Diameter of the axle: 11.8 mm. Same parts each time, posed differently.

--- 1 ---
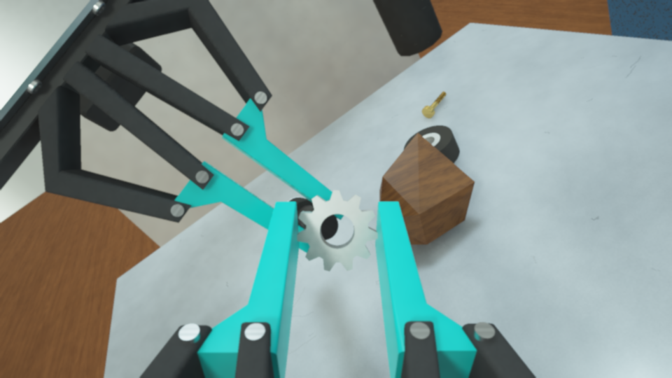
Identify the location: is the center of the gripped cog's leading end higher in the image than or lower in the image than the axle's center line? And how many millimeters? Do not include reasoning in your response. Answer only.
0.0 mm

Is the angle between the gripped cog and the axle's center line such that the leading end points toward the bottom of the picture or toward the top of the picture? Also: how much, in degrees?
0 deg

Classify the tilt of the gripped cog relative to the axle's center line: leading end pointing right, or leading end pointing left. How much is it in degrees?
right, 11 deg

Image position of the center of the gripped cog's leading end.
(337, 228)

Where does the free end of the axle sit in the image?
(323, 225)

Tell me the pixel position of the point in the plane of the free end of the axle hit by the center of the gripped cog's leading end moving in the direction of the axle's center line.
(330, 225)

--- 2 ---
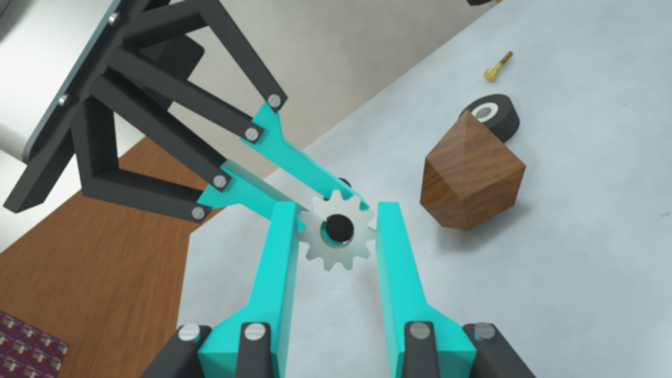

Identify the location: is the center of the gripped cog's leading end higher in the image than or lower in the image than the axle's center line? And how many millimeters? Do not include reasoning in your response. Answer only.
higher, 2.5 mm

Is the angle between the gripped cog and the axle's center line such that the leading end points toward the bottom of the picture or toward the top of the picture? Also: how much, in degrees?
down, 7 deg

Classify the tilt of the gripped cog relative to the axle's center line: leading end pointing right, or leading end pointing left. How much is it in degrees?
0 deg

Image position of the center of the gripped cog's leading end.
(337, 228)

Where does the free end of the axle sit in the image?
(340, 228)

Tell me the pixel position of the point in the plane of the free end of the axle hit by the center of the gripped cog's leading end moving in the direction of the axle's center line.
(337, 221)

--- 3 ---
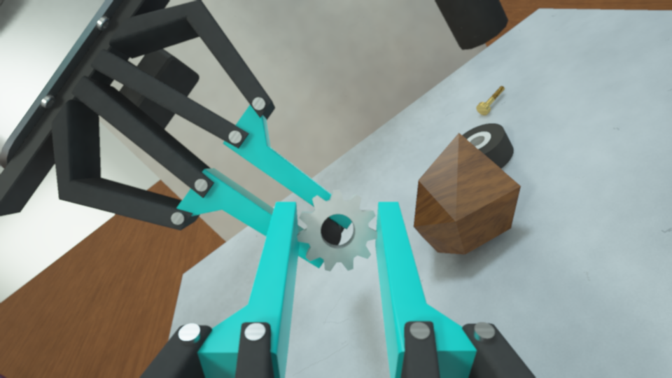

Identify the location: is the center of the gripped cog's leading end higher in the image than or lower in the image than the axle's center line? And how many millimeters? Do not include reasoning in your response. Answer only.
higher, 3.1 mm

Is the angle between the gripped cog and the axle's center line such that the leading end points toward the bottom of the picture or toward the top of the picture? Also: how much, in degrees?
0 deg

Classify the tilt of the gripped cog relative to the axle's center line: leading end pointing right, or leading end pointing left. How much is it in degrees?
left, 3 deg

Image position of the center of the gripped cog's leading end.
(336, 228)

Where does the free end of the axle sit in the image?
(326, 235)

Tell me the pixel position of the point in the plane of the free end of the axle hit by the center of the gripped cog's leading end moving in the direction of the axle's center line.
(336, 227)

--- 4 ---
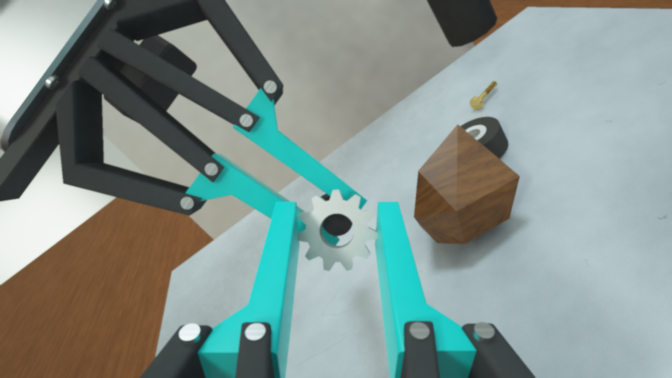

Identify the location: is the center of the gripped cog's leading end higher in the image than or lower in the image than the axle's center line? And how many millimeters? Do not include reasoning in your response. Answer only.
lower, 2.9 mm

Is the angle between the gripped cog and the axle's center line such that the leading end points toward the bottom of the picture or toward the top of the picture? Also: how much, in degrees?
down, 2 deg

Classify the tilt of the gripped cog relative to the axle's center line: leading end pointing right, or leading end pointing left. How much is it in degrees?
right, 5 deg

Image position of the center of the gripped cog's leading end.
(338, 229)

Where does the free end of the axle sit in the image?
(337, 220)

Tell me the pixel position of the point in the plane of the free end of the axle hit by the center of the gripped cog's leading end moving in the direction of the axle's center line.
(337, 228)
